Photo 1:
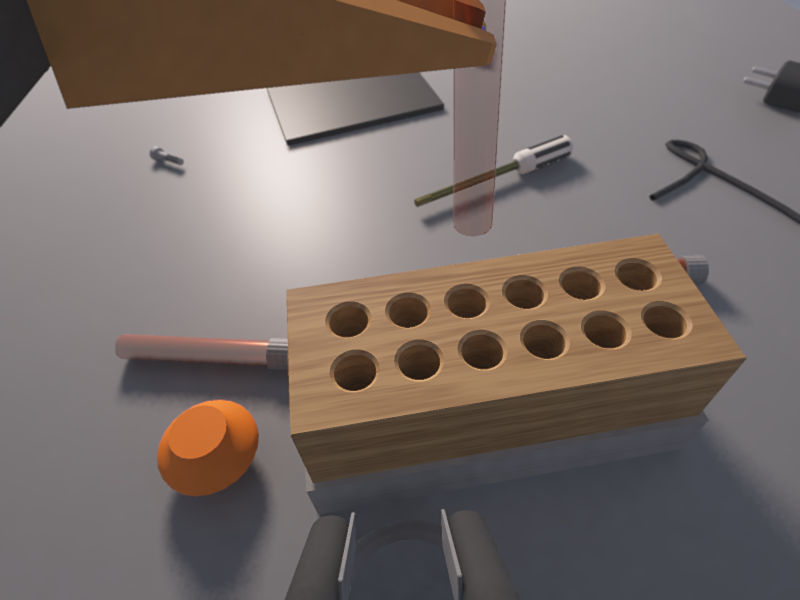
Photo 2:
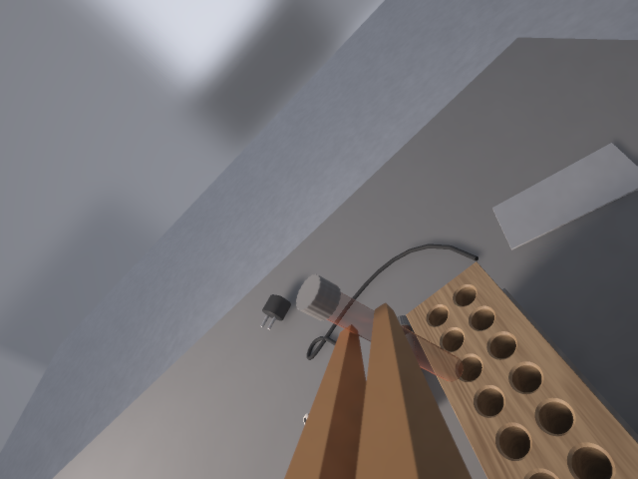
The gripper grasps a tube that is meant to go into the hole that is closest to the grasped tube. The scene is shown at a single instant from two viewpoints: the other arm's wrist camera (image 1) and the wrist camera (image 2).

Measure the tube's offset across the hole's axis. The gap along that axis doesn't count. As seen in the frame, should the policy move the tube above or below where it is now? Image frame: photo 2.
Below
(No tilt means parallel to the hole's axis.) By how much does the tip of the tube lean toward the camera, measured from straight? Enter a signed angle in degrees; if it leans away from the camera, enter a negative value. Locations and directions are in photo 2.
3°
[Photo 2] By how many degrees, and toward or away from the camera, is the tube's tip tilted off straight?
3 degrees, toward the camera.
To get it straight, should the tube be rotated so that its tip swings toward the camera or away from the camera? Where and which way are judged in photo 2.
Away from the camera
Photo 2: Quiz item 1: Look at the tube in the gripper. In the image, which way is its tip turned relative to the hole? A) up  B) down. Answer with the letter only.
A
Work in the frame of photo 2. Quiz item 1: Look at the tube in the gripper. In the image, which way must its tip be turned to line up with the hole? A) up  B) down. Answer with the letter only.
B
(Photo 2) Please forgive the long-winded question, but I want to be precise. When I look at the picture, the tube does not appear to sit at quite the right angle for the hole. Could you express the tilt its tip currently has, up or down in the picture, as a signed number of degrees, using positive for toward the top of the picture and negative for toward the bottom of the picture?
+8°
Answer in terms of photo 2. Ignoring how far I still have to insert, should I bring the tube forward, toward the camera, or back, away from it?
I should bring it back.
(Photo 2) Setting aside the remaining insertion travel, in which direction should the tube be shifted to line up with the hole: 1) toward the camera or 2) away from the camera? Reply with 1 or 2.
2
